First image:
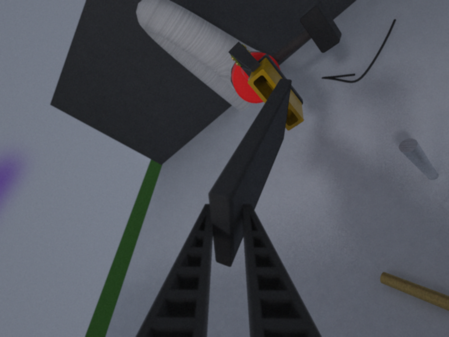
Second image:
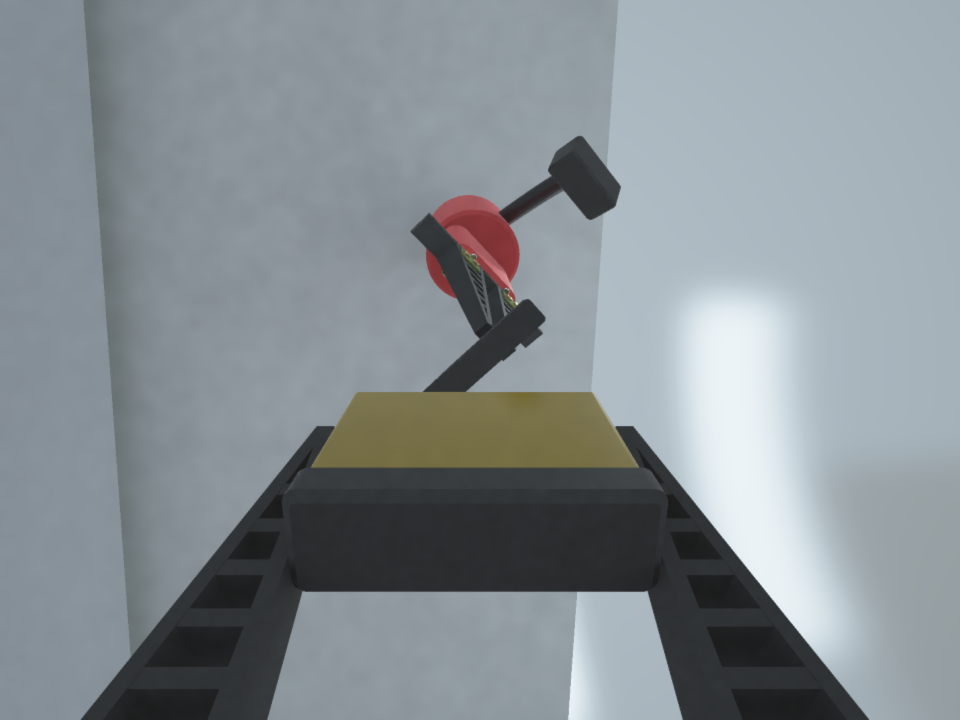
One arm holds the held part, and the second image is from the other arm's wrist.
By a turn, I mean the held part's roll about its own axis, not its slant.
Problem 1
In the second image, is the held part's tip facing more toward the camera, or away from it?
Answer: toward

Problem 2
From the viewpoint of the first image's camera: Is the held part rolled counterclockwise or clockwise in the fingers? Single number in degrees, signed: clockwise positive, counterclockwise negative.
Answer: -1.5
